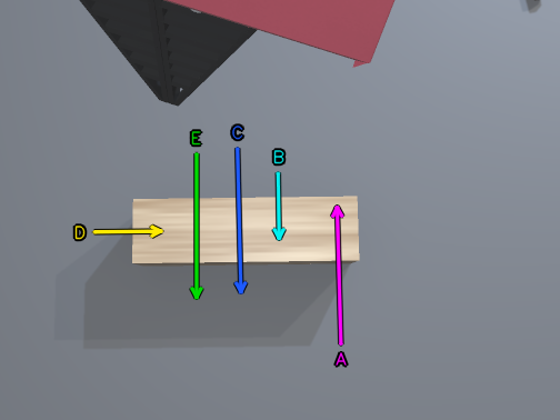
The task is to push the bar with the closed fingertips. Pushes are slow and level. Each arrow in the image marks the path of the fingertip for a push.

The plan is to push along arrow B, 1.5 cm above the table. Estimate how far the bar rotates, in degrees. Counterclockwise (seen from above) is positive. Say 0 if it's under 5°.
-21
